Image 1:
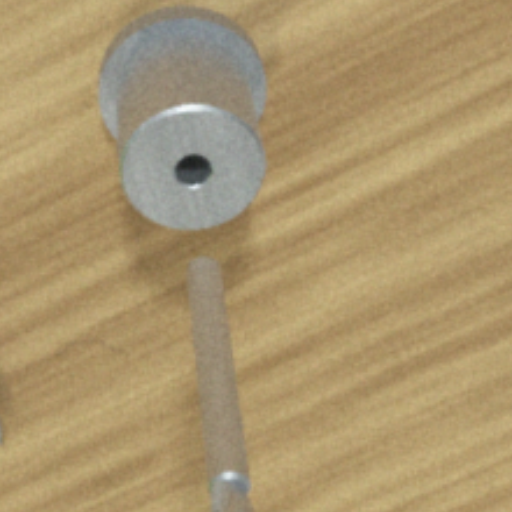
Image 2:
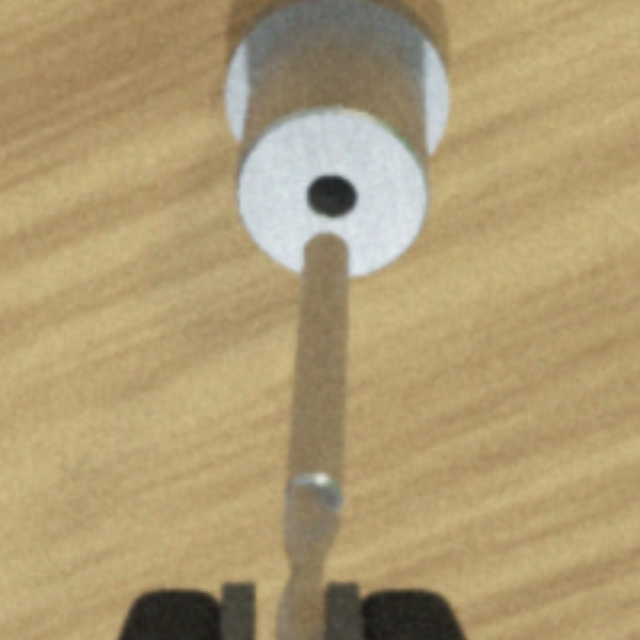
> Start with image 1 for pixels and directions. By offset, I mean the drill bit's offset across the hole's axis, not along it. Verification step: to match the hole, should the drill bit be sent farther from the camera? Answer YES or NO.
NO
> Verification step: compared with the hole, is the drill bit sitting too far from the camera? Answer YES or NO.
YES
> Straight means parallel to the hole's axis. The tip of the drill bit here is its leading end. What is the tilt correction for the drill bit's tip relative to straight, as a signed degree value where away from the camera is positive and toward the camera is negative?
+2°
